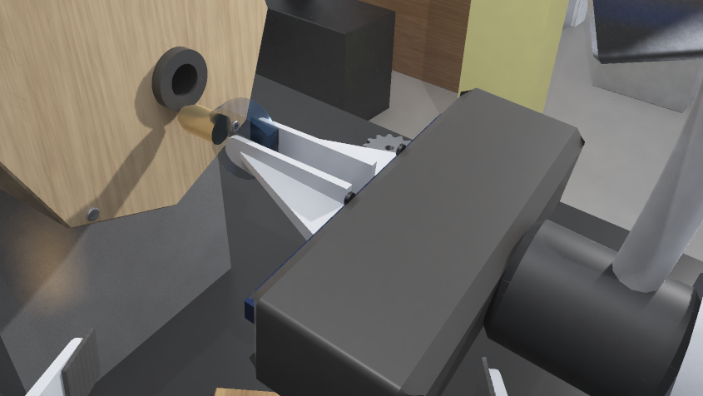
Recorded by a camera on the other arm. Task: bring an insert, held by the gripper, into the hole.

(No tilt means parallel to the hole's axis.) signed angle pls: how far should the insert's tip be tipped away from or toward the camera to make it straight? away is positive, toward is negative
+7°
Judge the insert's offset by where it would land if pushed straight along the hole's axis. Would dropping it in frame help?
No
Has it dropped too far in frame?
Yes
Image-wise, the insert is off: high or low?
Low
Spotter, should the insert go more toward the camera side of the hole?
Yes
